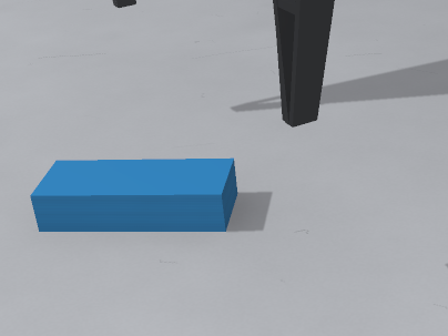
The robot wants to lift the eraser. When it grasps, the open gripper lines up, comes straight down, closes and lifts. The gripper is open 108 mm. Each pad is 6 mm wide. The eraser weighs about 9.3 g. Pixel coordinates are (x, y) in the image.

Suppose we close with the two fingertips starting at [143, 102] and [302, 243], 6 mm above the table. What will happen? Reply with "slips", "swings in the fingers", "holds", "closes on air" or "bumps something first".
slips
